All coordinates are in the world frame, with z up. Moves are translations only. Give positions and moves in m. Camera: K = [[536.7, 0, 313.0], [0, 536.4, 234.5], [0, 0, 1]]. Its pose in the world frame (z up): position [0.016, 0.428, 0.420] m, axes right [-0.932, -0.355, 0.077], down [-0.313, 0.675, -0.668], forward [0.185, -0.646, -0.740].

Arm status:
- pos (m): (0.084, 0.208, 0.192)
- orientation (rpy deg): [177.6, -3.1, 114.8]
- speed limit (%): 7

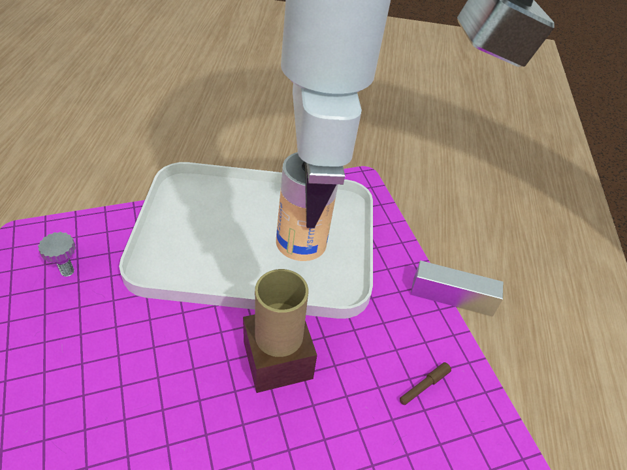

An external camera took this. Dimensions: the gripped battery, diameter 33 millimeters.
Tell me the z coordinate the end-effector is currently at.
0.192
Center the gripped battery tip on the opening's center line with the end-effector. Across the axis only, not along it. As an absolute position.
(0.092, 0.217, 0.192)
